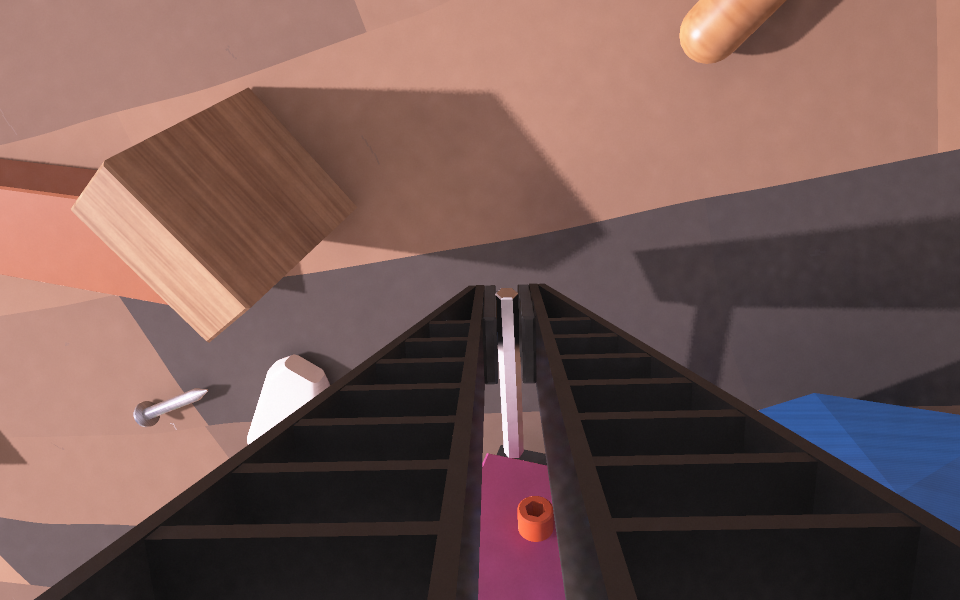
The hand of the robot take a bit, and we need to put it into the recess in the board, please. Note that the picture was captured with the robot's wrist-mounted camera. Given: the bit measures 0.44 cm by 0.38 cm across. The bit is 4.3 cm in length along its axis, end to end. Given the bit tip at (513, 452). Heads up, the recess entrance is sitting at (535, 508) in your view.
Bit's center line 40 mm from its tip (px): (506, 303)
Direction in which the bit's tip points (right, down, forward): [0.06, 0.83, 0.56]
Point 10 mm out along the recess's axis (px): (534, 477)
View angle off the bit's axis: 44°
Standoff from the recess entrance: 12.2 mm
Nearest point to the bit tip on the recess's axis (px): (534, 470)
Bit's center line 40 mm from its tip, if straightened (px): (507, 302)
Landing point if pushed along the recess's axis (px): (515, 490)

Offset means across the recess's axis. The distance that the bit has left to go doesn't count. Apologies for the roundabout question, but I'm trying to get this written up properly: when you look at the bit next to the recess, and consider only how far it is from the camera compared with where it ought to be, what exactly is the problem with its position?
It's too far from the camera

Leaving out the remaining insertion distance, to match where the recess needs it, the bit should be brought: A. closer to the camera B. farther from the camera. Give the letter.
A

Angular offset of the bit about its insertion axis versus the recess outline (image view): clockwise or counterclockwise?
counterclockwise

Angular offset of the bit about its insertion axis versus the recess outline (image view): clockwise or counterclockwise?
counterclockwise

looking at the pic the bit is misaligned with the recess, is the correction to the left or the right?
to the right
